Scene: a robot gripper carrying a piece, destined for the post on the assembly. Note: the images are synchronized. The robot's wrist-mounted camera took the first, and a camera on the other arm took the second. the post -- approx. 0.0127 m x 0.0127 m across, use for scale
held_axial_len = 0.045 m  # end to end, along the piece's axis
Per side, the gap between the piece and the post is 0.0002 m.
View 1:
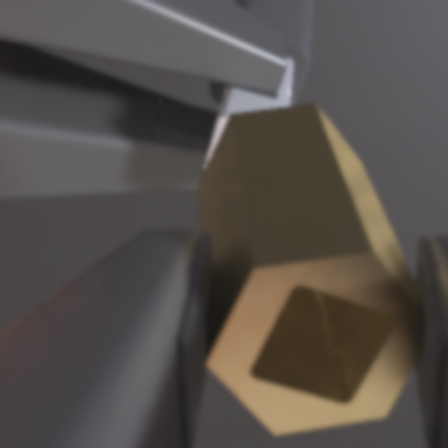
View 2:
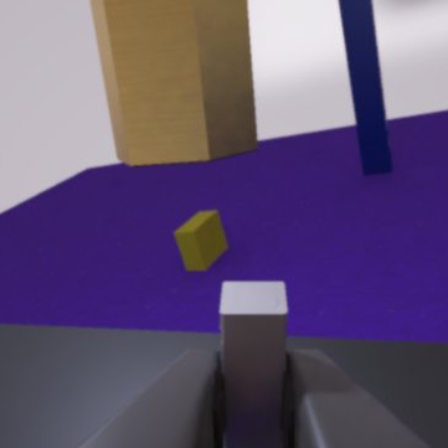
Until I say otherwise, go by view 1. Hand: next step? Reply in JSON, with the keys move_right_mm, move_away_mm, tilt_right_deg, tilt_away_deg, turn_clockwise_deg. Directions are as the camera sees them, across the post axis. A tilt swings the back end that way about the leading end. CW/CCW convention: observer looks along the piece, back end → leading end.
{"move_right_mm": -6.4, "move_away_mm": 11.0, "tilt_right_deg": -9, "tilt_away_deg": 3, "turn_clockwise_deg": -6}
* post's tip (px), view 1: (244, 155)
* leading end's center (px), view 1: (279, 173)
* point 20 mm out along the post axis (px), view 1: (234, 207)
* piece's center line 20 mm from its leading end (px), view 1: (295, 235)
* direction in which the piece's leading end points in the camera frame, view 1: [-0.14, -0.41, 0.90]
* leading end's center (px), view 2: (186, 155)
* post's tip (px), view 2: (253, 296)
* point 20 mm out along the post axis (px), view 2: (253, 199)
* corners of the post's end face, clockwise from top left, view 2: (223, 281), (284, 281), (287, 313), (219, 313)
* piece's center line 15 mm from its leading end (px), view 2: (175, 63)
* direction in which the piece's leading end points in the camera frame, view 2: [0.08, 0.92, 0.38]
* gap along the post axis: 27 mm
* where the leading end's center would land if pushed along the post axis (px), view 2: (195, 286)
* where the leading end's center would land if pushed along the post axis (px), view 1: (286, 107)
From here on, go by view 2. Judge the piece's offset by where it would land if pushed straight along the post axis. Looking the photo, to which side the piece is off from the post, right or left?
Left
